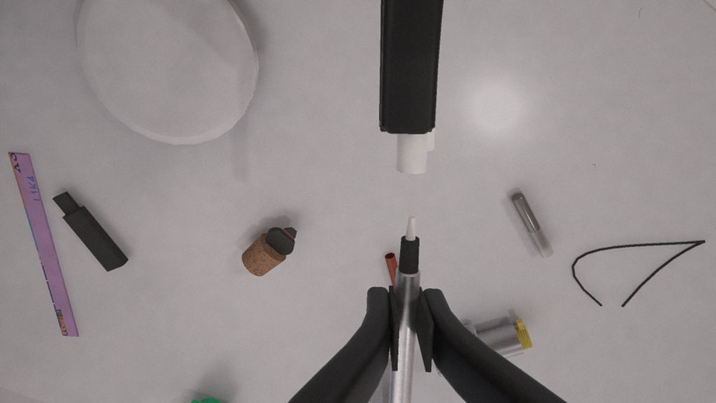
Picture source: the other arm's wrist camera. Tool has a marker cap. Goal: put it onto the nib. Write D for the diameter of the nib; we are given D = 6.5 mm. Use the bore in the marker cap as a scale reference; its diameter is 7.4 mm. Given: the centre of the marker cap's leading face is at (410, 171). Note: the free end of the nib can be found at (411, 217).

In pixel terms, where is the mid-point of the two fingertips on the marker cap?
(404, 129)
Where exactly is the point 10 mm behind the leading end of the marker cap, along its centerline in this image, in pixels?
(412, 139)
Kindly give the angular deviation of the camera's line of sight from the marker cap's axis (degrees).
79°
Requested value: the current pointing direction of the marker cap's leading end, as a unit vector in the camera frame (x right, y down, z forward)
[-0.01, 0.96, 0.27]
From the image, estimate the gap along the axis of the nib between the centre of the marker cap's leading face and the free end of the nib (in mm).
14.0 mm
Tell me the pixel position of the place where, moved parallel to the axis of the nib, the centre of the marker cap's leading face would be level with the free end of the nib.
(408, 213)
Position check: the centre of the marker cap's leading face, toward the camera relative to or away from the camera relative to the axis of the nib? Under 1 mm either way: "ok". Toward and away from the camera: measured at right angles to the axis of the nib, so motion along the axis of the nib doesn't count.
Away
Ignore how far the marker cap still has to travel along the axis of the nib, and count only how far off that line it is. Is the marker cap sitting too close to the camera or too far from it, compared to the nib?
Too far
